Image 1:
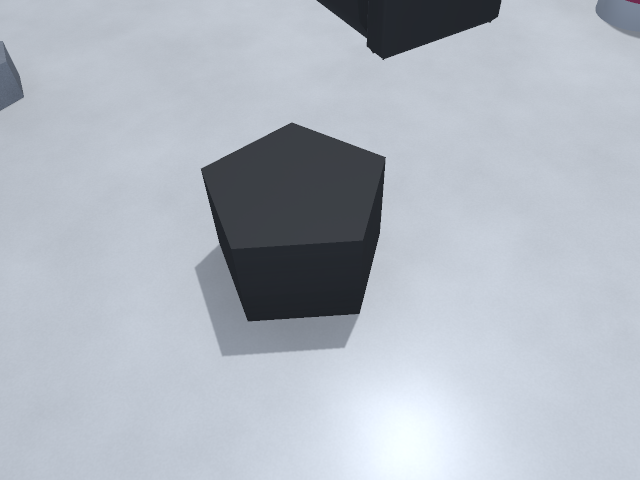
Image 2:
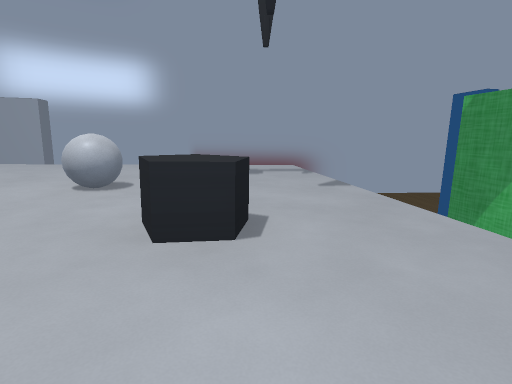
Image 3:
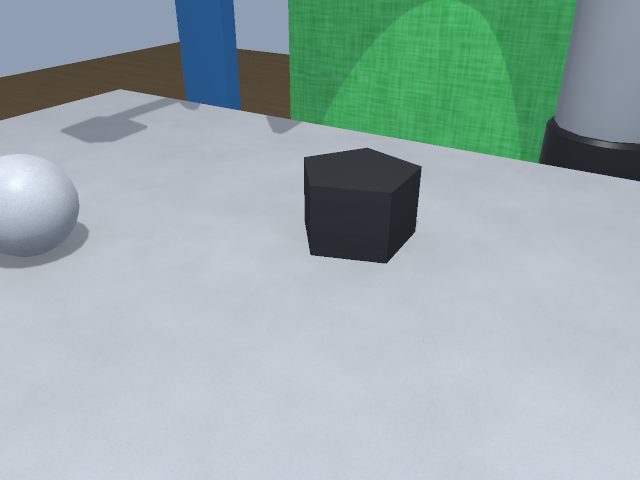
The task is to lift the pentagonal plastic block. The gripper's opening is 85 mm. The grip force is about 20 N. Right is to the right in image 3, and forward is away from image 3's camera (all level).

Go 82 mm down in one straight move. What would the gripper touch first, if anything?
Nothing
